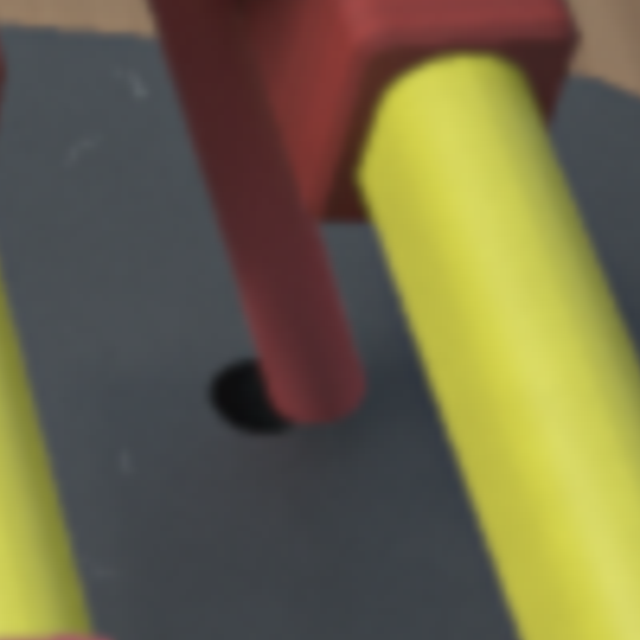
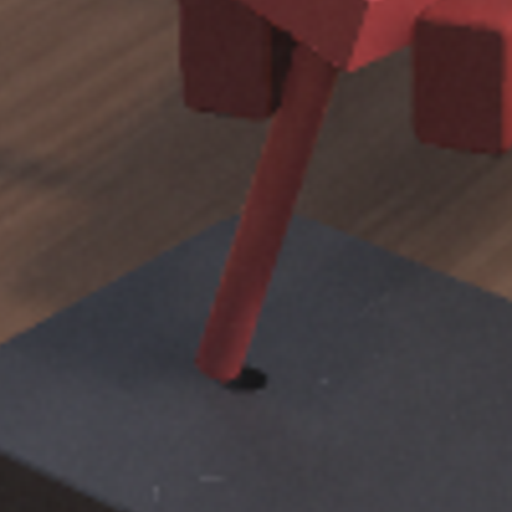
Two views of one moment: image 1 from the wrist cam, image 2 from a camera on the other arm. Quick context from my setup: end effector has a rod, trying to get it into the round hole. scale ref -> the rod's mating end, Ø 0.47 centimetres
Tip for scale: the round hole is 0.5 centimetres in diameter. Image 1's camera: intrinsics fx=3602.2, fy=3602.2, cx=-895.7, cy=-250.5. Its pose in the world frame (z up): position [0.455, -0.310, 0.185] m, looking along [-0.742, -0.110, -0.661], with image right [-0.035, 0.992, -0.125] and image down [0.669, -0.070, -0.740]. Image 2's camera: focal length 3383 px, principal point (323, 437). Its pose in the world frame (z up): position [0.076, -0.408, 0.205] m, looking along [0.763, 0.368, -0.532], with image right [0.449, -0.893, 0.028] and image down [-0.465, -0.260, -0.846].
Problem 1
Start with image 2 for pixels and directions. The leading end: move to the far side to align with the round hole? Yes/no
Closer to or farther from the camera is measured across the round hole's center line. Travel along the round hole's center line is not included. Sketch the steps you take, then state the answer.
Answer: Image 2: leading end at (217, 365), round hole at (243, 379)
Image 1: leading end at (317, 385), round hole at (257, 397)
Let g be the gap along the axis, d the offset away from image 2's camera, and s the offset to the right in image 2
s ≈ -2.6 mm
In image 2 it looks 1.4 mm out along the axis: 0.86 g + 0.52 d = 1.4
In image 1 it looks 1.1 mm out along the axis: 0.62 g - 0.56 d - 0.55 s = 1.1
Solving: g = 0.8 mm, d = 1.4 mm
So: No
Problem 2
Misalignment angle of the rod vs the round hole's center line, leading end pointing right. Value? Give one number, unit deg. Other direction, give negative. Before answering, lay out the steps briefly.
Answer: Leading end at (217, 365)
30 mm back along its center line: (296, 125)
If it were straight, that would be at (221, 98)
The difference has a component of 75.2 px right
At about 10.4 px/mm, that's 75.2 / 10.4 = 7.2 mm
Its upper end leans asin(7.2 / 30) = 14° that way, so its leading end points left
So: -14
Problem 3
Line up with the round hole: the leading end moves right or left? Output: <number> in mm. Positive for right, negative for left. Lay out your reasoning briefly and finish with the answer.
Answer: Leading end at (217, 365), round hole at (243, 379)
Gap along the axis ≈ 0.8 mm
Pushed straight in, it lands at (217, 371)
Its miss has a component of 25.7 px left
Scale that way ≈ 9.89 px/mm
Offset = 25.7 / 9.89 = 2.6 mm
So: 2.6
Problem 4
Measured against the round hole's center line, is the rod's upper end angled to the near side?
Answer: Yes
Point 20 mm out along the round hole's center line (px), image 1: (293, 142)
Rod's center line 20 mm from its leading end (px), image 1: (244, 148)
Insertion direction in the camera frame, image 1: [0.13, 0.74, 0.66]
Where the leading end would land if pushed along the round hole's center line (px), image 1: (315, 395)
